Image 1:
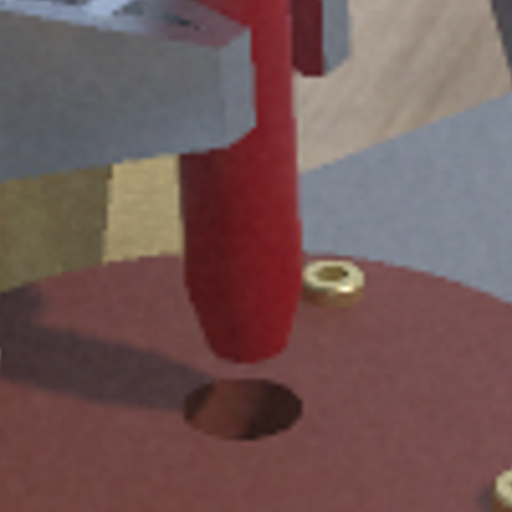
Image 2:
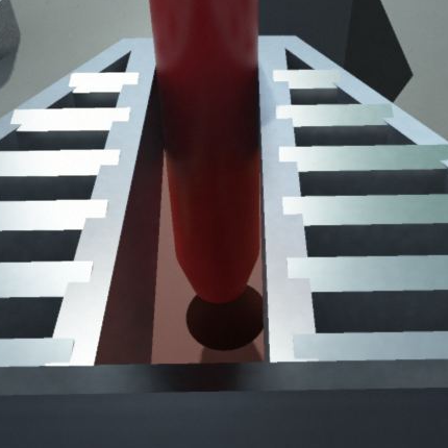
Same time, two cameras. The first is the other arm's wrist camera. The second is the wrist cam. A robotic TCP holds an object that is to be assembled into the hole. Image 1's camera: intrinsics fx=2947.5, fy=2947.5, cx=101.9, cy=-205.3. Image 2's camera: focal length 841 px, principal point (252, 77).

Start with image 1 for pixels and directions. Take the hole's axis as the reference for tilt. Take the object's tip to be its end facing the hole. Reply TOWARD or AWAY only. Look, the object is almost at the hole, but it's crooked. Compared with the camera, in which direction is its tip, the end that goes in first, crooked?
AWAY
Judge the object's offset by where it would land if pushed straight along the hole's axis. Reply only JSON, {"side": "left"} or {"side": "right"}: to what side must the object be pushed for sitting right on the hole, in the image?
{"side": "left"}
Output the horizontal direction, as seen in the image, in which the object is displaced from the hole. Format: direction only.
right
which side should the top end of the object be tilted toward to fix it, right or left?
right
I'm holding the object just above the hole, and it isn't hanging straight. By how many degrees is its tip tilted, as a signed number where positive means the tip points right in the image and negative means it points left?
1.5°
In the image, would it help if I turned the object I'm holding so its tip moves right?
No
